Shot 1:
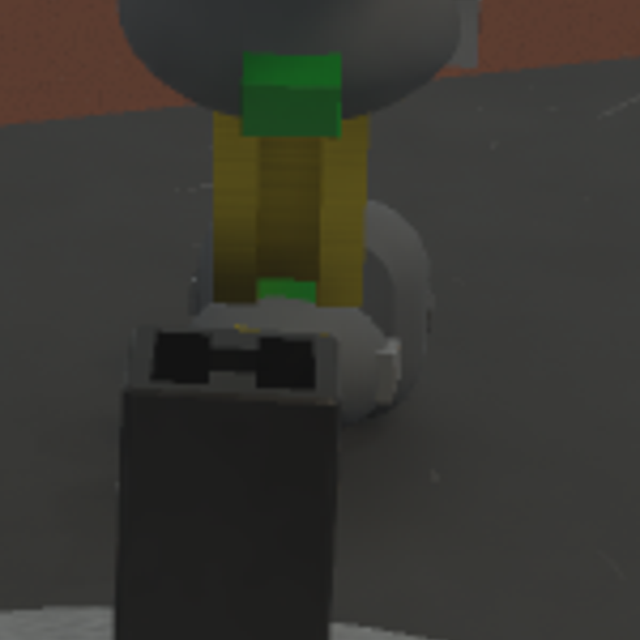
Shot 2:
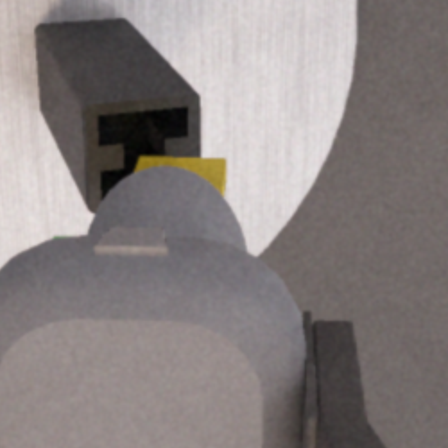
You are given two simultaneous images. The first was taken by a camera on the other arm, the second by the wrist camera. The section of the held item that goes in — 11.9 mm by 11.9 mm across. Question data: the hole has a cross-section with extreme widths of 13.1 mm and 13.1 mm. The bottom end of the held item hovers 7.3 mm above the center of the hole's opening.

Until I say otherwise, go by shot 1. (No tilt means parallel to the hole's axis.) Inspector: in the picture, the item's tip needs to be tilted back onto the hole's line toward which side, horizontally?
Left
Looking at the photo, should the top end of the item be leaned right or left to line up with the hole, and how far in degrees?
Right, 2°
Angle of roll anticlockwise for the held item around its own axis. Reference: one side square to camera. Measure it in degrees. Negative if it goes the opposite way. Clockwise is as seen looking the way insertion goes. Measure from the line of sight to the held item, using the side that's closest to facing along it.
0
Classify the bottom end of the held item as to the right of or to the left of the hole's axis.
Right
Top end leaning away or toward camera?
toward
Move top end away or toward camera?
away
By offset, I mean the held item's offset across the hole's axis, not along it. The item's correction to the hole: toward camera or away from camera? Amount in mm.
Toward camera, 4 mm.
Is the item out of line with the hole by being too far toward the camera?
No
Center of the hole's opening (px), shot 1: [233, 360]
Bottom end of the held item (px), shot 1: [287, 262]
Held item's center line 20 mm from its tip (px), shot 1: [291, 56]
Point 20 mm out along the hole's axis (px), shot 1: [244, 119]
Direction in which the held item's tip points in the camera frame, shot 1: [0.02, 0.85, 0.52]
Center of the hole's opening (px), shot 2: [144, 153]
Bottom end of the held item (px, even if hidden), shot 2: [184, 195]
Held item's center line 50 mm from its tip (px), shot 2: [138, 399]
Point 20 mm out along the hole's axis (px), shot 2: [183, 209]
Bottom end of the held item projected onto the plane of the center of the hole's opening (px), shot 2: [170, 176]
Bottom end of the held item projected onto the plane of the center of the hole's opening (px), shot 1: [283, 348]
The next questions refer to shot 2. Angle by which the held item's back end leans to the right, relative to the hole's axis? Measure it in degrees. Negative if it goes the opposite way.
-21
